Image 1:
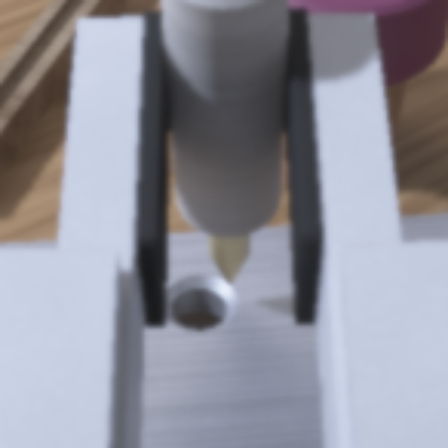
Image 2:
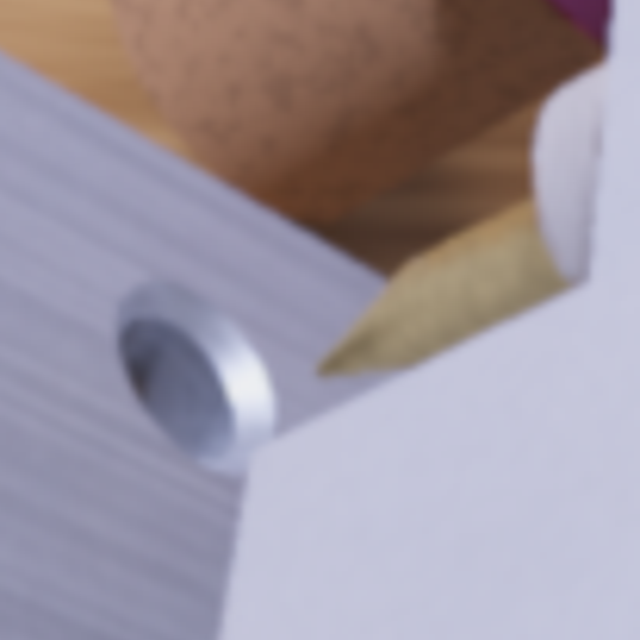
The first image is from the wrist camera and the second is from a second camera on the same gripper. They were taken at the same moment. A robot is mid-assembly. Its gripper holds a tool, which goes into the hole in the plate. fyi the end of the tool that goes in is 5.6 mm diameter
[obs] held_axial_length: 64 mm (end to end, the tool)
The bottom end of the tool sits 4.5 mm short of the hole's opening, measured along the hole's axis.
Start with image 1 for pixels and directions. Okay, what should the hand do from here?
Swing the tool's tail end 11° to the far side, pivoting on its tip. Move the tool 4.2 mm left. Then guide it straight in.
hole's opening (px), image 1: (199, 302)
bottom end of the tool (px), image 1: (230, 282)
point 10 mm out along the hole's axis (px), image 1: (200, 254)
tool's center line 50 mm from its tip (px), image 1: (226, 40)
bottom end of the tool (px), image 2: (320, 371)
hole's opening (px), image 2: (196, 375)
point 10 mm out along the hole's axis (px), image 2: (342, 275)
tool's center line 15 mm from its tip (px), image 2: (535, 261)
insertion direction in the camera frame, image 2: [-0.79, 0.52, 0.32]
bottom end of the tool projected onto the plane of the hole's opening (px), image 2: (256, 414)
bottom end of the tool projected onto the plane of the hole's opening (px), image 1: (229, 303)

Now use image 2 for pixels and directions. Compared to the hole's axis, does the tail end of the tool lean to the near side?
yes
